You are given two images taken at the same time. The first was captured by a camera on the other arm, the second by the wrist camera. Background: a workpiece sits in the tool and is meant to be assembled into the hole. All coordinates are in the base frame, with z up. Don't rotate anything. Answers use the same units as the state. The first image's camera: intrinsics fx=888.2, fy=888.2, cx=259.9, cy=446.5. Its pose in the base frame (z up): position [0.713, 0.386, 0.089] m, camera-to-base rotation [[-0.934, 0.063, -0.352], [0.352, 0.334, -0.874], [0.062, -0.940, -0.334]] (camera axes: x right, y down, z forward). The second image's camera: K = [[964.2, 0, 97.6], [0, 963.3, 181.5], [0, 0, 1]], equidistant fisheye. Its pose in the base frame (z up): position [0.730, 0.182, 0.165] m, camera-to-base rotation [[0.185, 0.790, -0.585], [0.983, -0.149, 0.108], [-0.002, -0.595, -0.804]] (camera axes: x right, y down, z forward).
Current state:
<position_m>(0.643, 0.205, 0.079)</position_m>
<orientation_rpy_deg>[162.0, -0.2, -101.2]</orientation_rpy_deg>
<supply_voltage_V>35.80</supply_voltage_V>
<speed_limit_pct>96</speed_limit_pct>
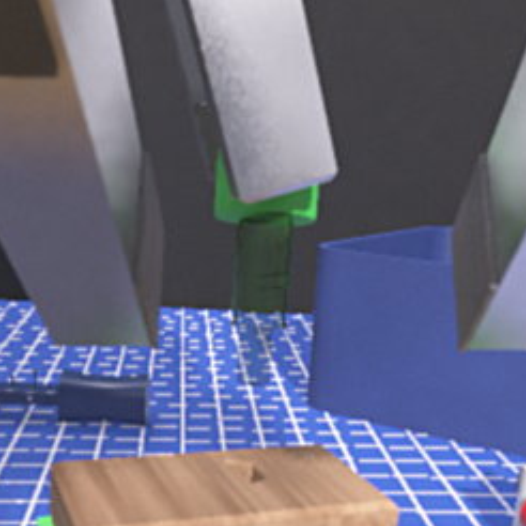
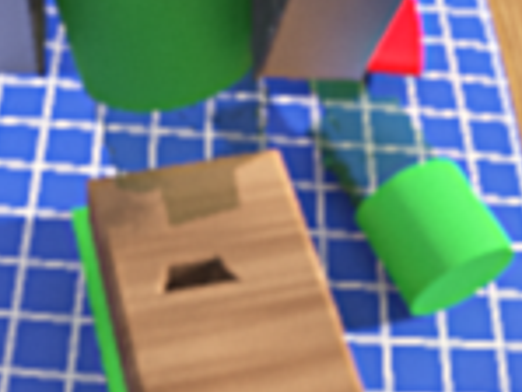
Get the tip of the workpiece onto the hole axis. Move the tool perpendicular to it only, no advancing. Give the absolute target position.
(0.643, 0.205, 0.079)
